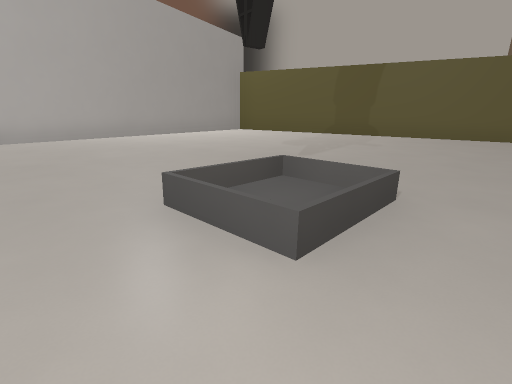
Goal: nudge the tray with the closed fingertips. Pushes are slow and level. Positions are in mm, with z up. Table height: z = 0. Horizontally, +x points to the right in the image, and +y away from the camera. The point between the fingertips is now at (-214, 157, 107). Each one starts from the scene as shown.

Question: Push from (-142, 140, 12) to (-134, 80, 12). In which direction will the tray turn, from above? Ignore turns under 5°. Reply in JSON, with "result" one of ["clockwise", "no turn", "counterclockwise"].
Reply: {"result": "clockwise"}

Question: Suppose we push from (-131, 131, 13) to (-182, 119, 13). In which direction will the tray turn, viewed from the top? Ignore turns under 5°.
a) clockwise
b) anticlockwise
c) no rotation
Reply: b

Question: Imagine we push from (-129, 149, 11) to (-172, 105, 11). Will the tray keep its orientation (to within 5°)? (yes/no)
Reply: yes

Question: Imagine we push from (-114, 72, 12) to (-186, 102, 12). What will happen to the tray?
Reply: It slides, and turns counterclockwise by about 20° (seen from above).

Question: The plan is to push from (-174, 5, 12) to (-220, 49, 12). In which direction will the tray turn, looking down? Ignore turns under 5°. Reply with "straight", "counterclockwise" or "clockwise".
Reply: clockwise

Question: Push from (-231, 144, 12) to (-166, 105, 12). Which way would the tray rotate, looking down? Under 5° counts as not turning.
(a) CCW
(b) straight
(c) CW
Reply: c

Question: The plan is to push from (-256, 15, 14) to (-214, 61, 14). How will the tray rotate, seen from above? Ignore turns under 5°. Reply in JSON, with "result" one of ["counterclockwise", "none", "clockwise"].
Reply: {"result": "none"}

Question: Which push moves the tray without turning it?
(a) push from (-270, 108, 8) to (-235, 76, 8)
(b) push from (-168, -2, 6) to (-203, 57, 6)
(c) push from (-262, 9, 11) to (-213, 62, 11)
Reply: (c)

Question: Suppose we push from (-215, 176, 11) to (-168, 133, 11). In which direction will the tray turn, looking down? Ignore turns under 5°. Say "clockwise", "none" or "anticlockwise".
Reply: clockwise

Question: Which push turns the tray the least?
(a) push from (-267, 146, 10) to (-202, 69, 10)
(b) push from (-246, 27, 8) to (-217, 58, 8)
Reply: (b)

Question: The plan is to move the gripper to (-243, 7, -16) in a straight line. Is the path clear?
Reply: No
